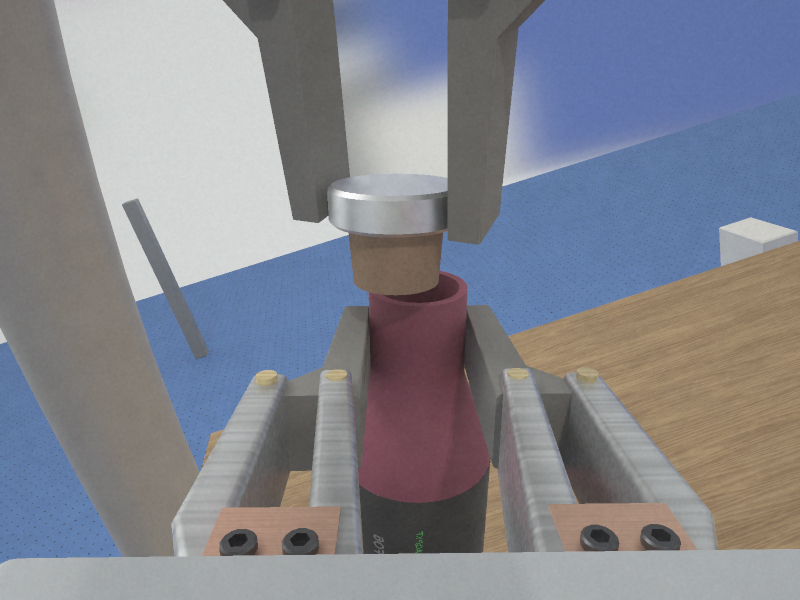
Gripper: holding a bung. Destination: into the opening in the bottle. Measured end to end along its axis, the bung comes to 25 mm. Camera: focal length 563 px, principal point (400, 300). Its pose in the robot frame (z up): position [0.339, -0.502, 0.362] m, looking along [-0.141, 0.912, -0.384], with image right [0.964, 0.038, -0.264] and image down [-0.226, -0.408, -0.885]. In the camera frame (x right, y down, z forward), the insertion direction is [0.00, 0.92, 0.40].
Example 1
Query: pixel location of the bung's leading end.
(396, 280)

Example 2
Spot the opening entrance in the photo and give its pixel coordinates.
(417, 285)

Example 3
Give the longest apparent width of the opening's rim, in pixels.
83 px

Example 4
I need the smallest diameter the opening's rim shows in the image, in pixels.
32 px

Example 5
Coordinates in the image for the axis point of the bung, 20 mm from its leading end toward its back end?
(395, 203)

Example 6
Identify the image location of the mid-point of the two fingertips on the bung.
(395, 216)

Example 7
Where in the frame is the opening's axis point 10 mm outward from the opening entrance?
(418, 253)

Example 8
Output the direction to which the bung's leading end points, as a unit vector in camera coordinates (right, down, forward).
[0.01, 0.93, 0.36]

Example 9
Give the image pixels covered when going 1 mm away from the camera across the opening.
1.3

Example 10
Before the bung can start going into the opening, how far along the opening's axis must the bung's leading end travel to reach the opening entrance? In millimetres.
8.4 mm

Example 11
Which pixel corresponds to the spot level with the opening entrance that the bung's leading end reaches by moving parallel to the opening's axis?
(396, 309)

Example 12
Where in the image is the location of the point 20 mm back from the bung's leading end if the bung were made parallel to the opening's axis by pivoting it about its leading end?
(395, 204)

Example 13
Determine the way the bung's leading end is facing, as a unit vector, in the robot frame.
[-0.26, -0.05, -0.97]

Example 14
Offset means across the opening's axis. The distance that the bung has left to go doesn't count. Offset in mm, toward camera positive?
16.6 mm

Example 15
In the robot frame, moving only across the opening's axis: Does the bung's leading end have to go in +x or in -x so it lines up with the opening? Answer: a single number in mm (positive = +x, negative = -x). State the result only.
5.4

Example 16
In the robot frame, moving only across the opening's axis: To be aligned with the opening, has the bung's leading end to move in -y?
No

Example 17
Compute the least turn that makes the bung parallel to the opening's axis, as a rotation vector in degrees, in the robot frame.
[2, 0, -1]

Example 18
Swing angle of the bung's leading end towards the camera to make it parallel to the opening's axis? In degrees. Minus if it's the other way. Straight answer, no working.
-2.4

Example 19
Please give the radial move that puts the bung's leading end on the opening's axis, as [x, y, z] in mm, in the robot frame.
[5.4, 16.8, -1.6]
